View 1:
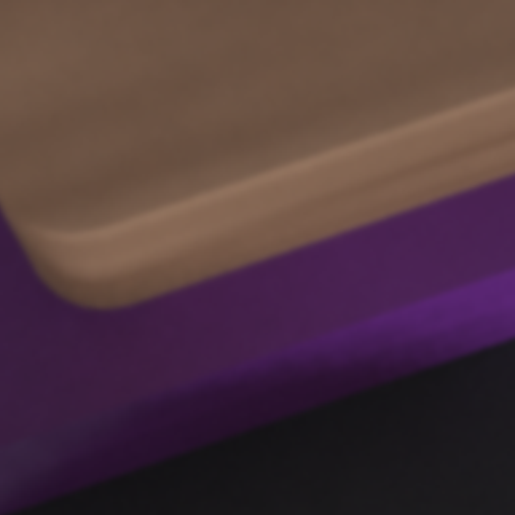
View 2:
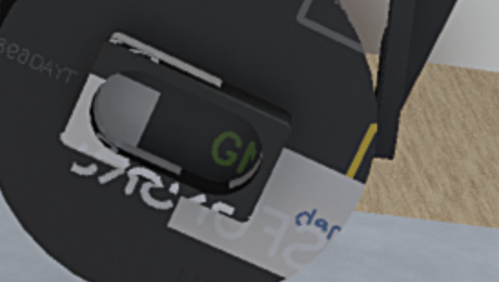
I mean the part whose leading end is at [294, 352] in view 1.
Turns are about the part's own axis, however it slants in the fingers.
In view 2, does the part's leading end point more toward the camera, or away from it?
Toward
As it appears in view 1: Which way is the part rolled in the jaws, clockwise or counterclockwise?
Counterclockwise
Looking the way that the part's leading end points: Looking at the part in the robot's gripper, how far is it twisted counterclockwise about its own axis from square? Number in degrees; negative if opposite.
19
